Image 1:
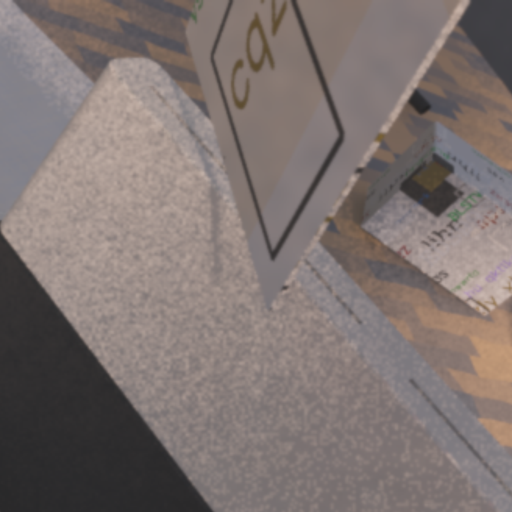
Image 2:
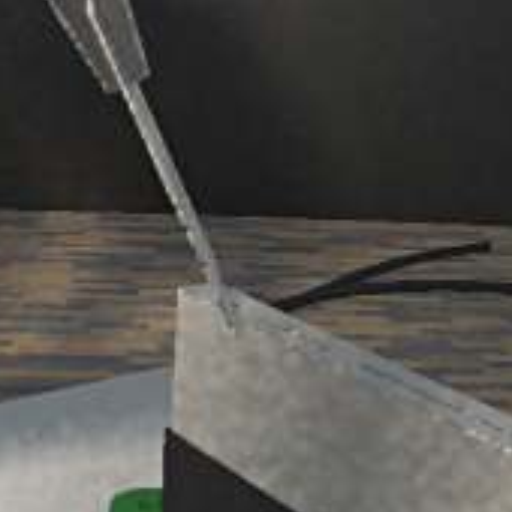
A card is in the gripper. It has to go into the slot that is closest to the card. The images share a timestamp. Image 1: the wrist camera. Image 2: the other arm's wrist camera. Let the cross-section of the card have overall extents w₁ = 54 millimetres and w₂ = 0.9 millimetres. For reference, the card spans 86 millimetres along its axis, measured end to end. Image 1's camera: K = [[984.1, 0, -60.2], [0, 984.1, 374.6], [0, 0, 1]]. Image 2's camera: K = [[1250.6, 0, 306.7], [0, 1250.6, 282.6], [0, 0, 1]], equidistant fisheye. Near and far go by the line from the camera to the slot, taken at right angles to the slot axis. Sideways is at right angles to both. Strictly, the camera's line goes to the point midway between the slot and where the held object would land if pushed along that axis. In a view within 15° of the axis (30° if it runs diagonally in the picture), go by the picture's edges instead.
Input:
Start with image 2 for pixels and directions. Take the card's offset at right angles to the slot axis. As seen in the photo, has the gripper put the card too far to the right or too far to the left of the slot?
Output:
It has put it too far to the left.
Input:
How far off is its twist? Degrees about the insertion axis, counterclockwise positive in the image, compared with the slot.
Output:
-27
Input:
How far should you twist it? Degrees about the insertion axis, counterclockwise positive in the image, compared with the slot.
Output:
+27
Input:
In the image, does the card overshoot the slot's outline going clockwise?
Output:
Yes.
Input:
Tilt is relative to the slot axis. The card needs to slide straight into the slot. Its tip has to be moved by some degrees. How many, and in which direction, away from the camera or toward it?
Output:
15 degrees, toward the camera.
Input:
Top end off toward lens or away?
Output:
toward
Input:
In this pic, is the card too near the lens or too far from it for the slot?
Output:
Too near
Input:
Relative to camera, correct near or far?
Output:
Far
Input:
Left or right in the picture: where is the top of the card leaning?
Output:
Left
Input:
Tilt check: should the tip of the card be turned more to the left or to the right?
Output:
left
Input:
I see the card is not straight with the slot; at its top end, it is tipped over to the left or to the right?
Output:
It is tipped to the left.
